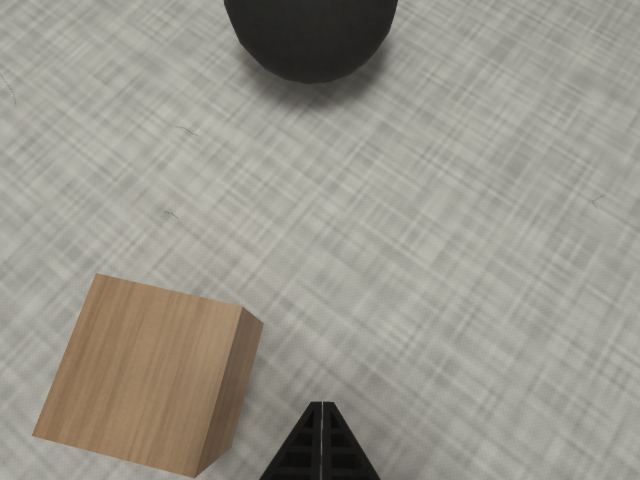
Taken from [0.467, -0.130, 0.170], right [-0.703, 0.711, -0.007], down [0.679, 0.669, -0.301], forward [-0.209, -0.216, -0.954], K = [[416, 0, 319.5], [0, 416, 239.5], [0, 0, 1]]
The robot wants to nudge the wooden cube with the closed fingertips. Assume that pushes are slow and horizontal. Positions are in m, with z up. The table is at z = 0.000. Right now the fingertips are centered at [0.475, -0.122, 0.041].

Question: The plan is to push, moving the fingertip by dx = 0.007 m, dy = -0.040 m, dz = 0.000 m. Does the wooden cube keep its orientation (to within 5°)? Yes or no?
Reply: No

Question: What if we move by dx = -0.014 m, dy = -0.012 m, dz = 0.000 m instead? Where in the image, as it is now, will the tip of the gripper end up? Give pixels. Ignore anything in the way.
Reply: [327, 345]

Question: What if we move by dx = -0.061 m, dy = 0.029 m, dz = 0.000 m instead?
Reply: [531, 328]

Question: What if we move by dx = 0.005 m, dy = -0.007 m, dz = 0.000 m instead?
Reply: [291, 404]

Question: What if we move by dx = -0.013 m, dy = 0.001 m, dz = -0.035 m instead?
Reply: [349, 377]

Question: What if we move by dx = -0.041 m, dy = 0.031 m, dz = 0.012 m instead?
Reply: [515, 382]

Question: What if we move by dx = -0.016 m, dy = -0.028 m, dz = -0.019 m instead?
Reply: [296, 310]
